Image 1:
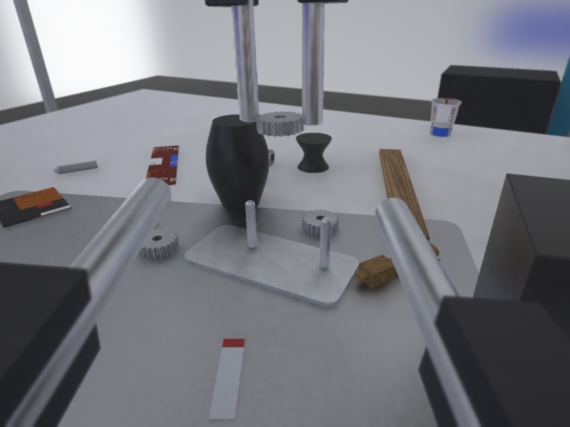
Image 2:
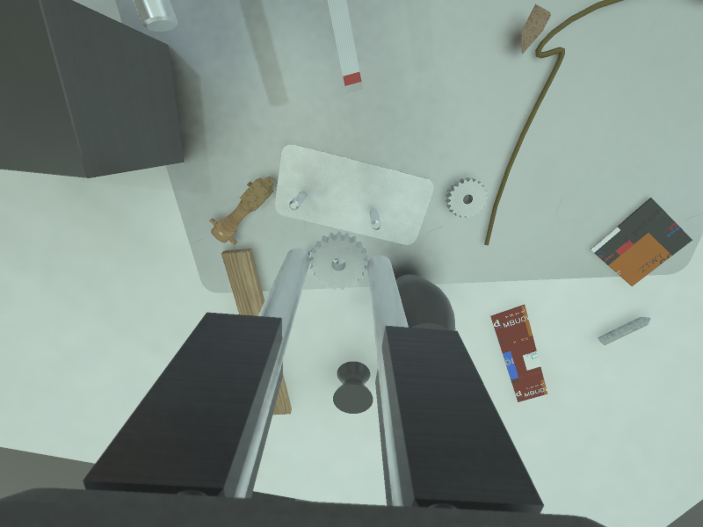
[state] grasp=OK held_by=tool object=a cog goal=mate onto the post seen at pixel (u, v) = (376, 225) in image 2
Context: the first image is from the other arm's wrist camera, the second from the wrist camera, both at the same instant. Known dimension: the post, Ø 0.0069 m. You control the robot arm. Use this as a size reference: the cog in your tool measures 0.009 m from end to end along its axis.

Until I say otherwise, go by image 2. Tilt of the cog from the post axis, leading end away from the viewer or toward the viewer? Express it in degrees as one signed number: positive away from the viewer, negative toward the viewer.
-1

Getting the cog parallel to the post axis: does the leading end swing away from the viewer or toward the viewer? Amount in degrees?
1 deg away

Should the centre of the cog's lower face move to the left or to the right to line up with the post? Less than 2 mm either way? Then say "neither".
right

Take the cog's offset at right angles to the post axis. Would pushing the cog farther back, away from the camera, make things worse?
Yes
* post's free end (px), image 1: [249, 201]
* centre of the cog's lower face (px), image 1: [280, 130]
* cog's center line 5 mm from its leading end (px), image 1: [280, 122]
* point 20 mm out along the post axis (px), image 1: [248, 175]
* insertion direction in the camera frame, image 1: [0.01, 0.88, 0.48]
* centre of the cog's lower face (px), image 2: [339, 258]
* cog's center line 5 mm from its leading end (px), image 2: [338, 261]
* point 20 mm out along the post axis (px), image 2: [378, 234]
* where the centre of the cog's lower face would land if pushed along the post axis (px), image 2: [343, 229]
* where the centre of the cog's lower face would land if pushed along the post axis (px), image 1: [281, 202]

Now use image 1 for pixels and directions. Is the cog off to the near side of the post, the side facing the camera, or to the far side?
near

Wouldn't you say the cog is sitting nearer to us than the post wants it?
Yes

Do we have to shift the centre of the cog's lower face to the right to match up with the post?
no
